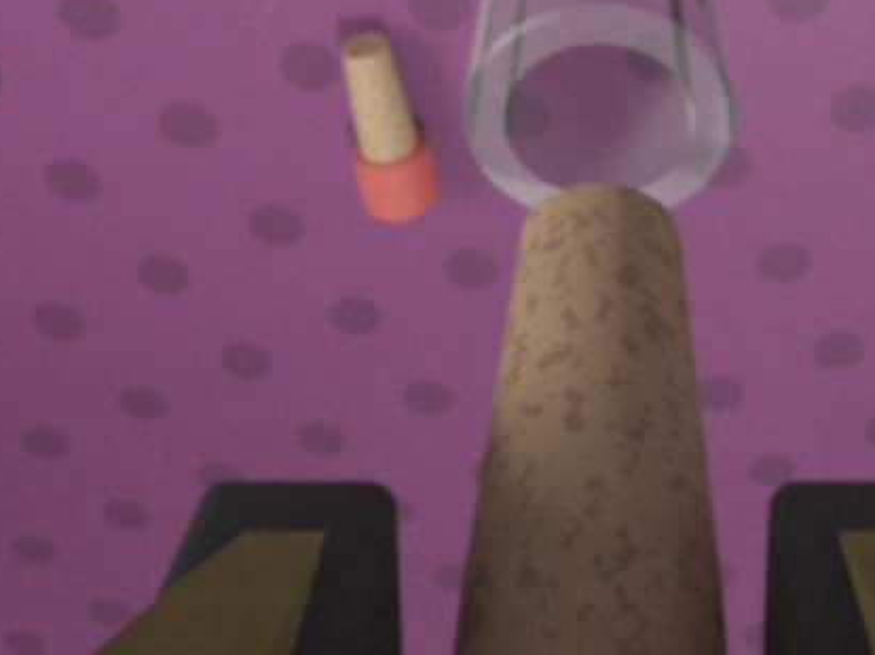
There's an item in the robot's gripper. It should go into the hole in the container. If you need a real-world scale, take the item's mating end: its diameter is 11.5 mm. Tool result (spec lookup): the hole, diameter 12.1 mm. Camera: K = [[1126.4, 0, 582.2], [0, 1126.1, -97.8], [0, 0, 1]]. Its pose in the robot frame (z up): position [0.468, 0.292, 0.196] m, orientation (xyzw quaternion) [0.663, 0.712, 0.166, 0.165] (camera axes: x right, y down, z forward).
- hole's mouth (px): (599, 123)
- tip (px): (601, 238)
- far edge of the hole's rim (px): (599, 196)
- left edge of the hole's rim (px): (503, 122)
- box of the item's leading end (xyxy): [522, 183, 680, 288]
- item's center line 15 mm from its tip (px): (594, 492)
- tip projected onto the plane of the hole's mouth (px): (601, 155)
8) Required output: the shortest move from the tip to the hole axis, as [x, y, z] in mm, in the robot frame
[-2.6, -0.3, 0.0]
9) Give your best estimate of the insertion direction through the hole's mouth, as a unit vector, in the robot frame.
[0.00, 0.00, -1.00]
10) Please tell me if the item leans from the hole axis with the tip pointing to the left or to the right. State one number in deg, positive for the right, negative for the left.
1.2
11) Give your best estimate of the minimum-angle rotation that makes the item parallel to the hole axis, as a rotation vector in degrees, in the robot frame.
[-1, -7, 0]
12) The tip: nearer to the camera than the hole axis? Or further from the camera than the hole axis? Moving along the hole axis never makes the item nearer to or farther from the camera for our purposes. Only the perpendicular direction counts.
further
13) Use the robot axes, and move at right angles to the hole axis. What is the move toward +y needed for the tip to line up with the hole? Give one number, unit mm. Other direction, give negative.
-0.3
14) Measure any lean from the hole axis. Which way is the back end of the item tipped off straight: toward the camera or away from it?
The back end is tipped away from the camera.
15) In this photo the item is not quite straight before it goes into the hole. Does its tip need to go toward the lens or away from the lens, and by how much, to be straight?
Away from the lens, 6.9°
